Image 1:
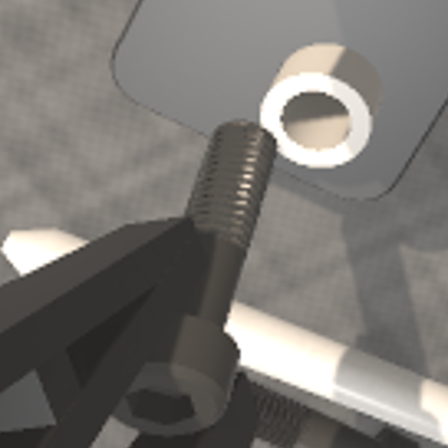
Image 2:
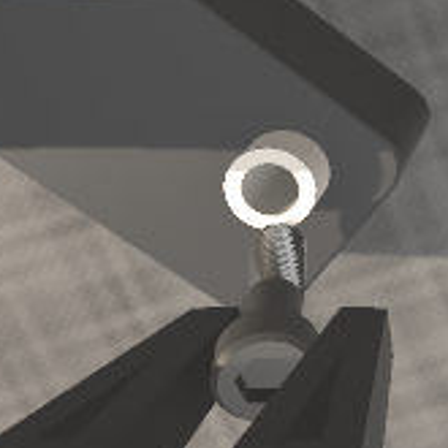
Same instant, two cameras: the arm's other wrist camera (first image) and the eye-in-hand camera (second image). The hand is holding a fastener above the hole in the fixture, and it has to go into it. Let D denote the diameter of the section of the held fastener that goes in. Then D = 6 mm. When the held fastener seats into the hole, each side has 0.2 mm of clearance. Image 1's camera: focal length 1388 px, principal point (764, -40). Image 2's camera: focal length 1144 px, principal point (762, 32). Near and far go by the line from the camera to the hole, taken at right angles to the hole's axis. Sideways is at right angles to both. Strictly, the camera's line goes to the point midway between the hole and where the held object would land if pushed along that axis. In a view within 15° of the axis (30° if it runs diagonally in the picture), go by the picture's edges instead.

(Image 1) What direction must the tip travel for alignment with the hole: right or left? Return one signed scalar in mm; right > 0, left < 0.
5

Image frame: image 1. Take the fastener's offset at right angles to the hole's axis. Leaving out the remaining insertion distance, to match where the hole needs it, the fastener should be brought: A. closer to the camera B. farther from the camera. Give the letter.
A

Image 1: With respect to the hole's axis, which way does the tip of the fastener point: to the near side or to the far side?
Near side

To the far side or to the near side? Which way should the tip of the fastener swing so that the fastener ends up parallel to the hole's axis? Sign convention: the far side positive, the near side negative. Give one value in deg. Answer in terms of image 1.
13

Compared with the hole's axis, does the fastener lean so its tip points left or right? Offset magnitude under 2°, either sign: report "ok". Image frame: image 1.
Left

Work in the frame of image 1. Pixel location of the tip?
(245, 141)

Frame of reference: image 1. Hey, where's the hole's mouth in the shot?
(316, 121)

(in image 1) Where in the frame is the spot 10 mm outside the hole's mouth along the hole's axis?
(288, 181)

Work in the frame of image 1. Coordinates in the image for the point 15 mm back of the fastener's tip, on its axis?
(203, 273)

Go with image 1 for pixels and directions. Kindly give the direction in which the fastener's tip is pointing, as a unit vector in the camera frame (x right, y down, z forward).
[-0.06, -0.62, 0.78]

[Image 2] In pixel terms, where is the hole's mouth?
(270, 189)

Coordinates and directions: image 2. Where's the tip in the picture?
(278, 246)

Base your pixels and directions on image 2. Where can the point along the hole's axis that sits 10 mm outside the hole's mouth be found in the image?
(239, 227)

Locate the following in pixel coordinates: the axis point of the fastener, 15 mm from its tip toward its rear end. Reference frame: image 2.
(272, 312)

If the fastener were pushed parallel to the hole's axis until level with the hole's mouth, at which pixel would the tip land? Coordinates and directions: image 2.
(280, 242)

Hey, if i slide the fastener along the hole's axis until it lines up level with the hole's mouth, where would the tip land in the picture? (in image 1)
(247, 136)
